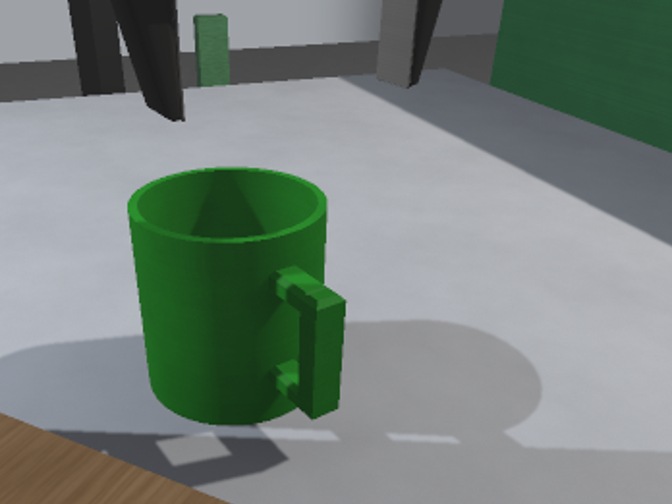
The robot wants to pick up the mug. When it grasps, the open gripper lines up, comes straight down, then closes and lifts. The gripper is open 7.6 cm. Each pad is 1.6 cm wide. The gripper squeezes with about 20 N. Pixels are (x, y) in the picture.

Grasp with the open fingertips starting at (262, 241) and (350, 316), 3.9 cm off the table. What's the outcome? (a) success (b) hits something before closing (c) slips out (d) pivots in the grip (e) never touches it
c
